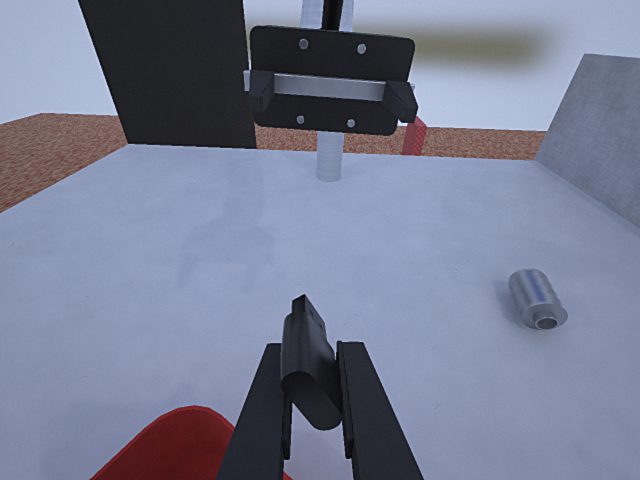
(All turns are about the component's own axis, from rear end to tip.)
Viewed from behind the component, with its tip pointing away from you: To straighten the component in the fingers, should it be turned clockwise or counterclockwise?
Clockwise
